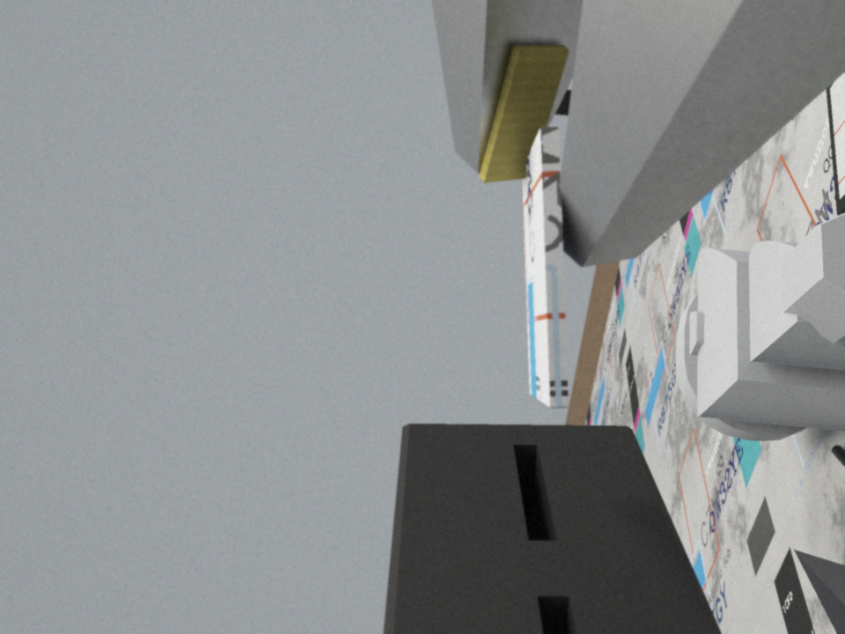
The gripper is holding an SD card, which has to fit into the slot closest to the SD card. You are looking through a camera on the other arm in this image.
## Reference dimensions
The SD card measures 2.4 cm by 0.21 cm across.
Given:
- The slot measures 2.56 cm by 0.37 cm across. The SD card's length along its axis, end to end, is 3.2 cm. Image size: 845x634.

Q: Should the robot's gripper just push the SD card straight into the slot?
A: Not yet. Swing the SD card's tail end 5° right and 21° towards the camera, pivoting on its leading end. Move the SD card 1.3 mm left and 8.1 mm away from the camera. Then slide it straight in.
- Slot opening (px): [533, 488]
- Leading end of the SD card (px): [547, 400]
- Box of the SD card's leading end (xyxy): [530, 394, 568, 408]
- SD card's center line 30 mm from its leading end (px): [539, 164]
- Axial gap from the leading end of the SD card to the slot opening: 17.6 mm
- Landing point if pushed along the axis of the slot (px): [540, 520]
